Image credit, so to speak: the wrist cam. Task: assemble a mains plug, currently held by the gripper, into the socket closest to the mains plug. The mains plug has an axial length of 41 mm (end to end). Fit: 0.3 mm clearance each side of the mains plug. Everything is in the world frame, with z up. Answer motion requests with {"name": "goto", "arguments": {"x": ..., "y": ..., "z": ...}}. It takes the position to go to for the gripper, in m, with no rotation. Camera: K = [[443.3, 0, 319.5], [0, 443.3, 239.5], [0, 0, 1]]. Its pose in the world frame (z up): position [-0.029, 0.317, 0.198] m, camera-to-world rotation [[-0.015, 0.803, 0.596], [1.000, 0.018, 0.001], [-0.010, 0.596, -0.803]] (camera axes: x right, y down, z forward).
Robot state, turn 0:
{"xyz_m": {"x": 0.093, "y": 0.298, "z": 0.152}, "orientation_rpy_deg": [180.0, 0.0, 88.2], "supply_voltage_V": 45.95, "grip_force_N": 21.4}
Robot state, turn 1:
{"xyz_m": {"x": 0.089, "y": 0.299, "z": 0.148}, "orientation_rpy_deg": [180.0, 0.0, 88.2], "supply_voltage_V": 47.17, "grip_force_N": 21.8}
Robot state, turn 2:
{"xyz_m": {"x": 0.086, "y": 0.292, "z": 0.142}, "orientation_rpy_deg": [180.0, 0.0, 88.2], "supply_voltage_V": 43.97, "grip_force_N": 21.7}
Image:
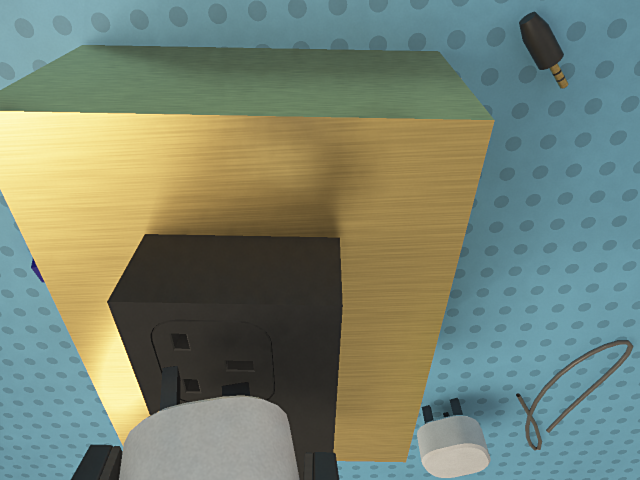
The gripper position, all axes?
{"x": 0.086, "y": 0.292, "z": 0.142}

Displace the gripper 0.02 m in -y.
{"name": "goto", "arguments": {"x": 0.086, "y": 0.272, "z": 0.142}}

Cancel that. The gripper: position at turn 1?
{"x": 0.089, "y": 0.299, "z": 0.148}

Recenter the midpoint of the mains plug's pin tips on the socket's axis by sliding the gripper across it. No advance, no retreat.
{"name": "goto", "arguments": {"x": 0.086, "y": 0.292, "z": 0.142}}
